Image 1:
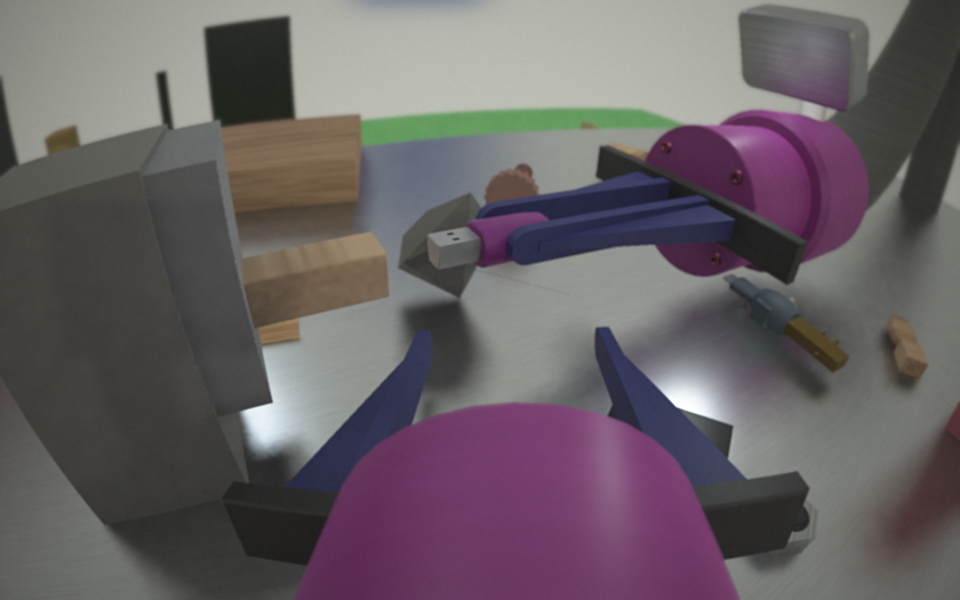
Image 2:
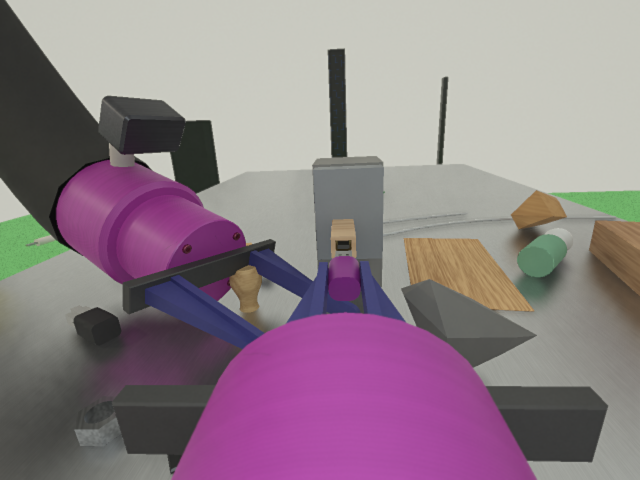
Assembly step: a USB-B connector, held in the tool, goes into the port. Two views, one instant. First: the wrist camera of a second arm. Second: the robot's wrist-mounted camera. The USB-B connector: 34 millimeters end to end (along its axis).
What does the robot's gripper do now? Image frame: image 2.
It's lined up and straight, so guide it straight in.
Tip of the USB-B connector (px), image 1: (433, 252)
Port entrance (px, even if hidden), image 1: (379, 263)
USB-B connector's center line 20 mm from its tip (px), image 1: (499, 239)
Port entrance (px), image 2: (343, 247)
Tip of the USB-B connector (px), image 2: (343, 257)
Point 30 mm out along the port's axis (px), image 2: (344, 270)
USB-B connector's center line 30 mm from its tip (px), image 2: (344, 284)
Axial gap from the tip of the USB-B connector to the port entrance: 15 mm
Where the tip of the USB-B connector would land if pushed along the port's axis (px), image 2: (343, 247)
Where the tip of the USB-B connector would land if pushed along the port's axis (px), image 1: (379, 263)
